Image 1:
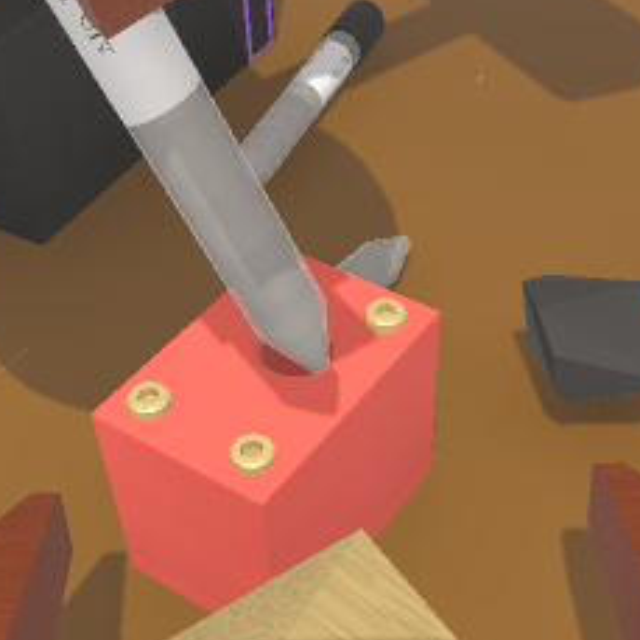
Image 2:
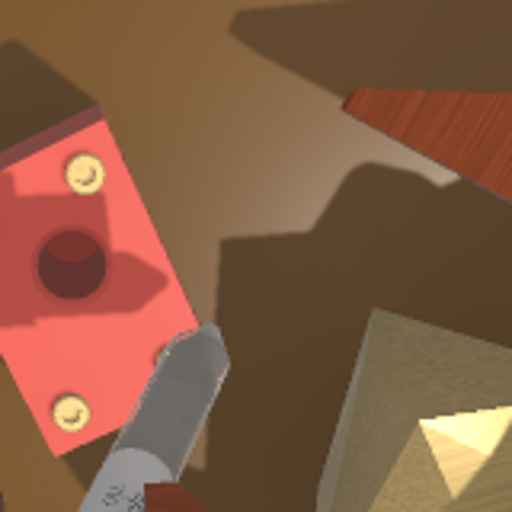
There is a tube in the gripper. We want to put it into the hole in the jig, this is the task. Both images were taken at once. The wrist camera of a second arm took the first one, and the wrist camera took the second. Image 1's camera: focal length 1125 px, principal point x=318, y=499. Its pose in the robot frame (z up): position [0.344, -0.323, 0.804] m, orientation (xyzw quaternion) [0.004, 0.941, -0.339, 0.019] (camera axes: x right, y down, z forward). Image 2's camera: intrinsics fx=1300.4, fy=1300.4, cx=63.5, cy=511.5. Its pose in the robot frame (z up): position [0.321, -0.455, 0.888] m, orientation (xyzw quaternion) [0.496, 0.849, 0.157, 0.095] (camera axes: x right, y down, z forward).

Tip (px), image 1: x=321, y=367
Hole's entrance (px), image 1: x=296, y=345
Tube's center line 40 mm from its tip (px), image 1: x=134, y=54
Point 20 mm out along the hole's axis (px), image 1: x=287, y=225
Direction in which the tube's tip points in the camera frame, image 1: [0.44, 0.67, 0.59]
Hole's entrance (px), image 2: x=72, y=266
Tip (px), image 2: x=211, y=330
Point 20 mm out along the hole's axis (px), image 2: x=72, y=294
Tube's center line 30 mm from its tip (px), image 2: x=149, y=454
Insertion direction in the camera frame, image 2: [0.00, -0.36, 0.93]
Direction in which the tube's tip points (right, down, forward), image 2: [0.33, -0.60, 0.73]
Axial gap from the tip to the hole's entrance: 14.4 mm
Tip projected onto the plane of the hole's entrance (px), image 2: x=201, y=307
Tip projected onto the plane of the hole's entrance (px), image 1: x=325, y=451

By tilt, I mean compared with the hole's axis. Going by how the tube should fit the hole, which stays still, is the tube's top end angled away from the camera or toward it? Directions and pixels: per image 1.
The top end is angled 10 degrees away from the camera.

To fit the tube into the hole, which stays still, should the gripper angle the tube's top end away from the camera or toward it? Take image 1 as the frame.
Angle the top end 10 degrees toward the camera.

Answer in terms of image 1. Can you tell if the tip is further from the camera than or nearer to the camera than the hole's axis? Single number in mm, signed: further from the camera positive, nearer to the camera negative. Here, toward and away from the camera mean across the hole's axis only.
-19.7

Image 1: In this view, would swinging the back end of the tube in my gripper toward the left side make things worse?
Yes

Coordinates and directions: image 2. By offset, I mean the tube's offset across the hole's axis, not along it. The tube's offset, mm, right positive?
19.0 mm

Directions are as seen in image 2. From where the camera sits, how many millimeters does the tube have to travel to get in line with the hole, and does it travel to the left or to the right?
19.0 mm, to the left
